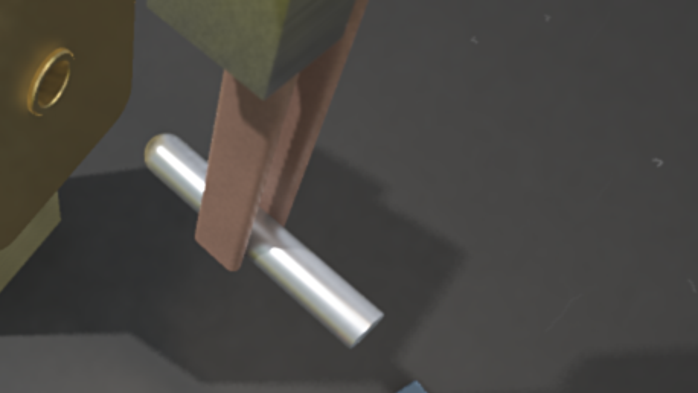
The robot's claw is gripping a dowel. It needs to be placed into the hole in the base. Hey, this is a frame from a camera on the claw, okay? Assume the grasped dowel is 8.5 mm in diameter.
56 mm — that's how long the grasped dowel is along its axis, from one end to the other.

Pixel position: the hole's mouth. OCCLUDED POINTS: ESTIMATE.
[54, 84]
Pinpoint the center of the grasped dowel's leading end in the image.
[151, 142]
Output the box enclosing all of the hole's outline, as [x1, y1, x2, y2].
[39, 61, 69, 106]
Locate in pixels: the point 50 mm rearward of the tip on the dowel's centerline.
[342, 310]
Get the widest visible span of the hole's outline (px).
50 px
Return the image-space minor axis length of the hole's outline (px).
20 px
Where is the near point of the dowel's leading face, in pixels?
[147, 140]
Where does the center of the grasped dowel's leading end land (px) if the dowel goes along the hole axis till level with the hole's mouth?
[57, 85]
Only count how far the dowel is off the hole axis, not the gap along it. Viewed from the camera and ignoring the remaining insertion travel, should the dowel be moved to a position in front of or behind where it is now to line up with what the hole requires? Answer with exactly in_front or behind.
in_front
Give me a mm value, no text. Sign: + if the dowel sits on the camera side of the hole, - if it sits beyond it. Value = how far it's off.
-1.6
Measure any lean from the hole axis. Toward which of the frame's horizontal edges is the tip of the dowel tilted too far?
Toward the top edge
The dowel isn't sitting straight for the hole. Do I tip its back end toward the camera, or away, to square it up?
Away
